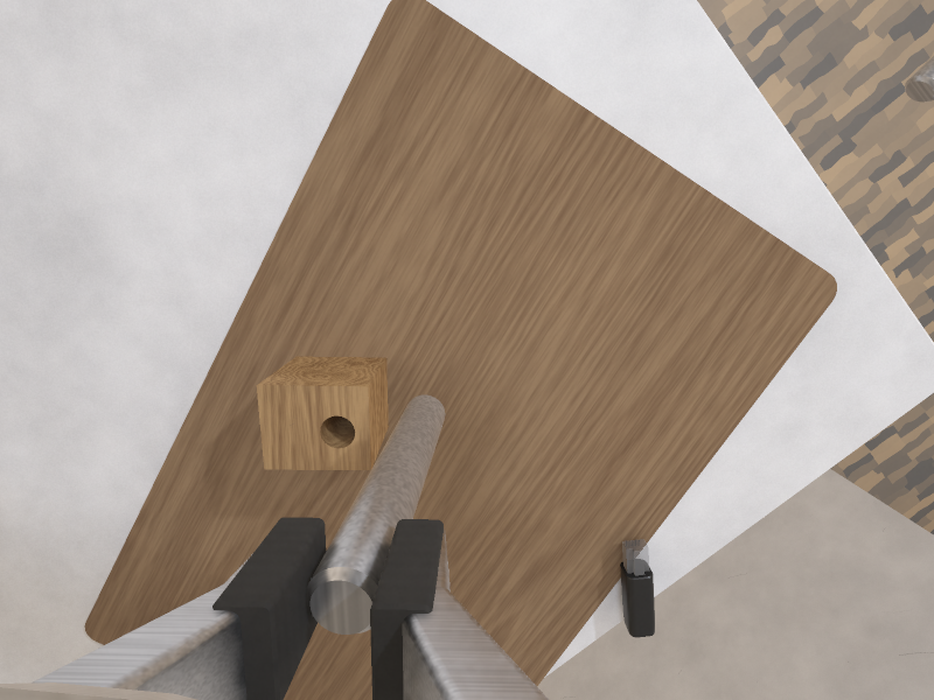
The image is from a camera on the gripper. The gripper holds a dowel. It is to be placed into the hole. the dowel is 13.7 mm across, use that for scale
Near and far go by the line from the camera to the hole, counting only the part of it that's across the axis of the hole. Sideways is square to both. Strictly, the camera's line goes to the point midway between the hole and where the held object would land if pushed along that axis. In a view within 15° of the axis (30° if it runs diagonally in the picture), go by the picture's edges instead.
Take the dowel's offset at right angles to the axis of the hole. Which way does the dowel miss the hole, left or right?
right
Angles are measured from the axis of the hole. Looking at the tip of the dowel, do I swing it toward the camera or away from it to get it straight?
Away
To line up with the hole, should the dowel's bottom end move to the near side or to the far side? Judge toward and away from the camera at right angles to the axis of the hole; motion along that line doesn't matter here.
Far side
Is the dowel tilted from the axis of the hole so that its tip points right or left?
Right
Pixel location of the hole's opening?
(337, 432)
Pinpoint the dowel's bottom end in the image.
(426, 412)
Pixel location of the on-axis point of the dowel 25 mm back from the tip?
(412, 444)
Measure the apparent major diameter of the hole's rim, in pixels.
35 px
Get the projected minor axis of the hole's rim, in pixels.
32 px
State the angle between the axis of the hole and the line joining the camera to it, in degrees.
28°
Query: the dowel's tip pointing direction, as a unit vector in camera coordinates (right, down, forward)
[0.07, -0.24, 0.97]
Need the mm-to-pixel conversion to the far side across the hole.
2.3
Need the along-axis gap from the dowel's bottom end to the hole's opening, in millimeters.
23.6 mm
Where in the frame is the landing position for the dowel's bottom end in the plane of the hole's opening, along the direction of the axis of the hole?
(430, 389)
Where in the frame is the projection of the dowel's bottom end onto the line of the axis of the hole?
(319, 460)
